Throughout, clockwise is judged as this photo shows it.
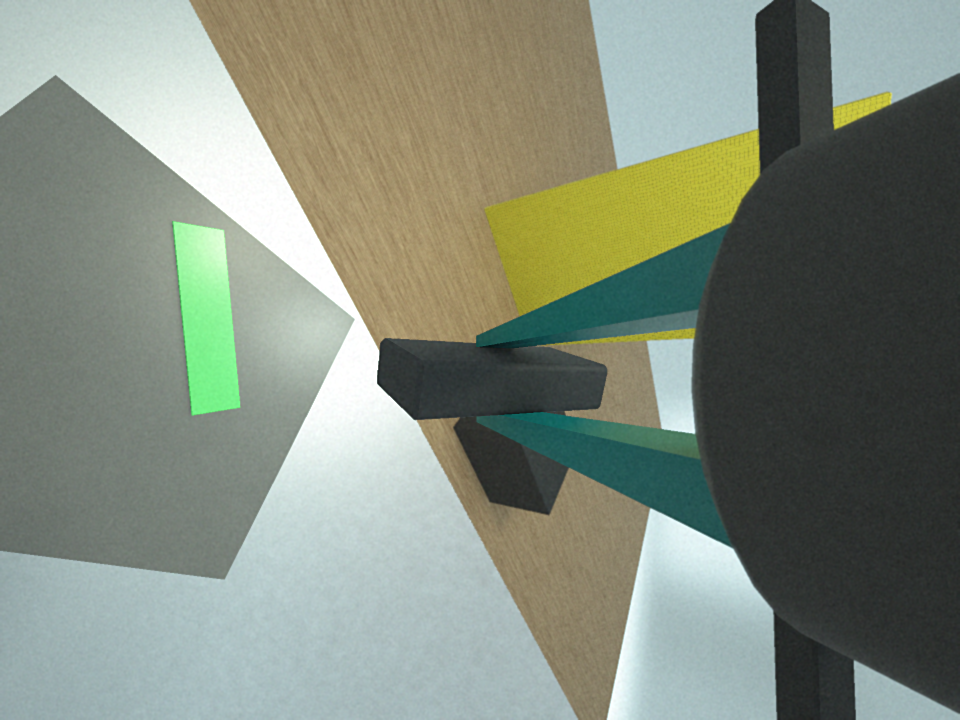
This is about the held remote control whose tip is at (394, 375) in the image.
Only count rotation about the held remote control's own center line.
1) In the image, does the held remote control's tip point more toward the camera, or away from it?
Toward
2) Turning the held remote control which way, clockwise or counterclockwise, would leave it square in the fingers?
Counterclockwise
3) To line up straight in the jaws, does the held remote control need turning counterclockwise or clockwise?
Counterclockwise
